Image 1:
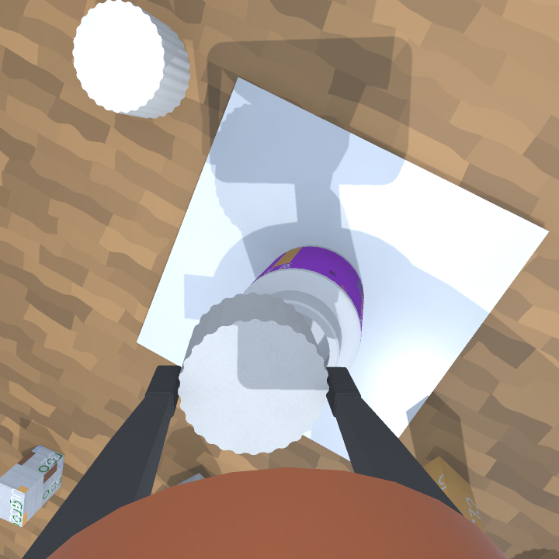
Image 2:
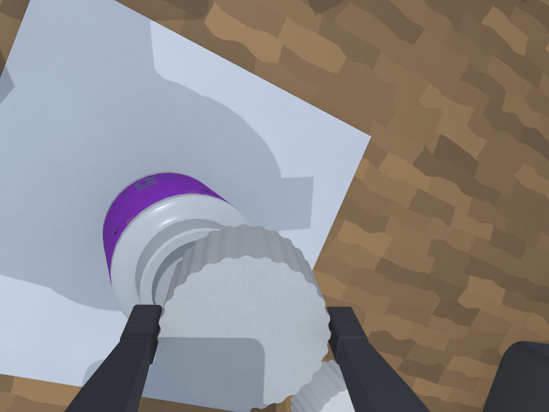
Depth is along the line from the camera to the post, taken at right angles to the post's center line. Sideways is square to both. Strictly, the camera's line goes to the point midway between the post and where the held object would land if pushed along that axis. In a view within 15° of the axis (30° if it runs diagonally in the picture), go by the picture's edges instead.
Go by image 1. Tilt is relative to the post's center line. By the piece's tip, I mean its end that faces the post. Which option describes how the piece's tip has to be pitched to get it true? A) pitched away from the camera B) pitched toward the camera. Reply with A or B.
B

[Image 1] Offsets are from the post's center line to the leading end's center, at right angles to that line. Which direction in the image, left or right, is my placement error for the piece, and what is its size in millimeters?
Left, 10.9 mm

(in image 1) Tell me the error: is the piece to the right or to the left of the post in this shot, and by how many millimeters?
To the left, 10.9 millimeters

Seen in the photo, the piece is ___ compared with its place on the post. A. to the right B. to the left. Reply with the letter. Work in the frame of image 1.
B

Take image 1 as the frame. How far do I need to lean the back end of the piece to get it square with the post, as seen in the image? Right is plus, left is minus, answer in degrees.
-15°

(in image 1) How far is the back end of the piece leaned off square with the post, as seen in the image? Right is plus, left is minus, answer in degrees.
15°

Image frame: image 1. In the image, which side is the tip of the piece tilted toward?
Left
